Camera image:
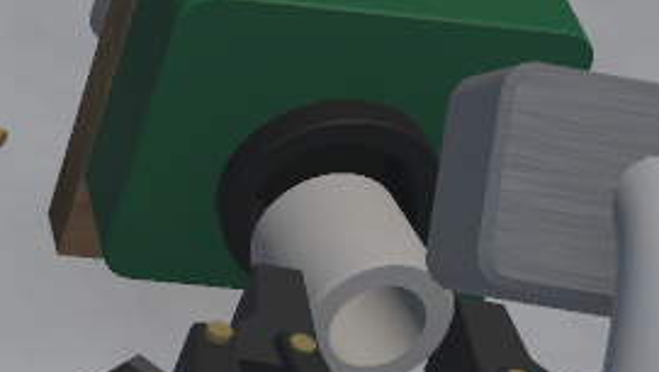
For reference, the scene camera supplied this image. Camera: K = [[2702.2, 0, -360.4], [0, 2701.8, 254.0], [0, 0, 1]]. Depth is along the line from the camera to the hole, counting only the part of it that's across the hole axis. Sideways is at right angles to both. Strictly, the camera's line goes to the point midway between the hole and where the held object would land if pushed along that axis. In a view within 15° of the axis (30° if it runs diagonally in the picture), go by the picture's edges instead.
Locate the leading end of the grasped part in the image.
(324, 237)
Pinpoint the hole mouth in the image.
(334, 211)
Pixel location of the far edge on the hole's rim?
(355, 270)
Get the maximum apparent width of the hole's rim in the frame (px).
173
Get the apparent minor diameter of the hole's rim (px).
127
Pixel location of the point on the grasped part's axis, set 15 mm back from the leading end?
(351, 282)
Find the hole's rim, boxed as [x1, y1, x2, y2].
[250, 143, 419, 276]
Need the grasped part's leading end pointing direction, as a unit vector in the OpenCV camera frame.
[-0.13, -0.57, 0.81]
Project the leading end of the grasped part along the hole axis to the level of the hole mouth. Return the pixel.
(320, 226)
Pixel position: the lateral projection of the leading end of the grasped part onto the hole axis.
(338, 221)
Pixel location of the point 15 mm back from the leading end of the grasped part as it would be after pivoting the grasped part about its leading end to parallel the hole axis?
(342, 287)
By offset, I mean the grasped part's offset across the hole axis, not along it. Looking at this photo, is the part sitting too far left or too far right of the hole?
It's sitting too far left.
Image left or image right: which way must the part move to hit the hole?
Image right
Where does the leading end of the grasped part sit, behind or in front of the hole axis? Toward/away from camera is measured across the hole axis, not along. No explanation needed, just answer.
behind
